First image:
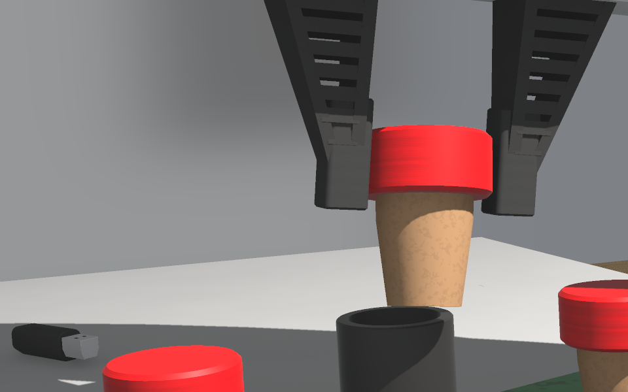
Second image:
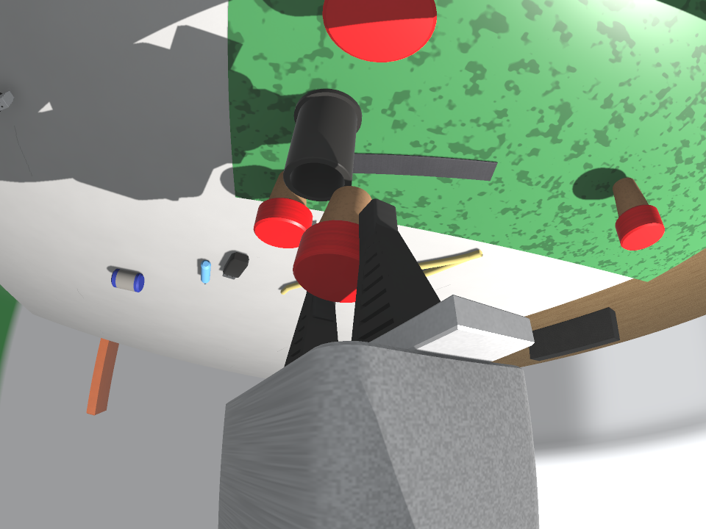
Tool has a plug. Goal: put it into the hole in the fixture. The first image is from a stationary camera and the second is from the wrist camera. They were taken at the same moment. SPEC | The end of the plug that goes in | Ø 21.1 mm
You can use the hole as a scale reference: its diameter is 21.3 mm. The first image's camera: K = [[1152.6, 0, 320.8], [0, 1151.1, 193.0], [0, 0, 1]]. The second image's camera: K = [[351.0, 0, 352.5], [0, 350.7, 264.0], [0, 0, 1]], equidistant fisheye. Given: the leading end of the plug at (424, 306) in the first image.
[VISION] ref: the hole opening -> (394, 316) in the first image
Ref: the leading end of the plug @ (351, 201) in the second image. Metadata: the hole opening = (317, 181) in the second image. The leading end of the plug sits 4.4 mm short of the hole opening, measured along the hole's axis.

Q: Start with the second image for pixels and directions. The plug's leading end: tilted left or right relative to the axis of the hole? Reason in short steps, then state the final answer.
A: Leading end at (351, 201)
30 mm back along its center line: (340, 262)
If it were straight, that would be at (346, 270)
The difference has a component of 7.7 px left
At about 2.93 px/mm, that's 7.7 / 2.93 = 2.6 mm
Its tail end leans asin(2.6 / 30) = 5° that way, so its leading end points right
So: right
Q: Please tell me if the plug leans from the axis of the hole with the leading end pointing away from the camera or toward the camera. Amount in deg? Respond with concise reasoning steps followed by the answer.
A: Leading end at (351, 201)
30 mm back along its center line: (340, 262)
If it were straight, that would be at (346, 270)
The difference has a component of 6.5 px toward the camera
At about 1.29 px/mm, that's 6.5 / 1.29 = 5.0 mm
Its tail end leans asin(5.0 / 30) = 10° that way, so its leading end points away from the camera
So: away, 10°
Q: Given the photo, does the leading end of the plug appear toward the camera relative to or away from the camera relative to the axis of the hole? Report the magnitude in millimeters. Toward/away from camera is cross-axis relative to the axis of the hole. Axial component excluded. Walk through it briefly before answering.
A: The second image: leading end at (351, 201), hole at (317, 181)
The first image: leading end at (424, 306), hole at (394, 316)
Let g be the gap along the axis, d the offset away from the second image's camera, and s the offset to the right in the second image
s ≈ 14.3 mm
In the second image it looks 5.7 mm out along the axis: 0.77 g + 0.63 d - 0.04 s = 5.7
In the first image it looks 1.8 mm out along the axis: 0.98 g - 0.13 d - 0.13 s = 1.8
Solving: g = 4.3 mm, d = 4.6 mm
So: away, 4.6 mm
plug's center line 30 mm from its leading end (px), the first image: (424, 168)
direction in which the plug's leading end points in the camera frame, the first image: [-0.01, 0.99, -0.10]
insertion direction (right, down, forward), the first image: [0.06, 1.00, 0.08]
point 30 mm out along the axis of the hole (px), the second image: (306, 249)
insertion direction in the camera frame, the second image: [0.06, -0.89, 0.44]
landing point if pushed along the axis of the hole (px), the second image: (352, 192)
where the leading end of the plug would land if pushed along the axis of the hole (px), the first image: (425, 326)
